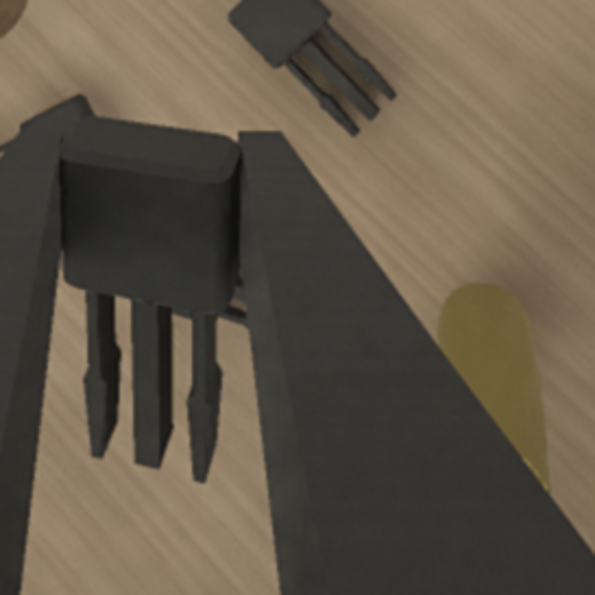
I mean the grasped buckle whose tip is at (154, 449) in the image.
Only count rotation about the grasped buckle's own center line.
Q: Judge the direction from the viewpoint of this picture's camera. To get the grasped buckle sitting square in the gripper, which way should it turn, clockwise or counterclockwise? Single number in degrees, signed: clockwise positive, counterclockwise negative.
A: -17
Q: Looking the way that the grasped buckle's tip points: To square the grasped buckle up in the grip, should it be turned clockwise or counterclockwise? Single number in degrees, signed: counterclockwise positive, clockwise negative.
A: +17
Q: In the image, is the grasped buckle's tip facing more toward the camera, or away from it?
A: away
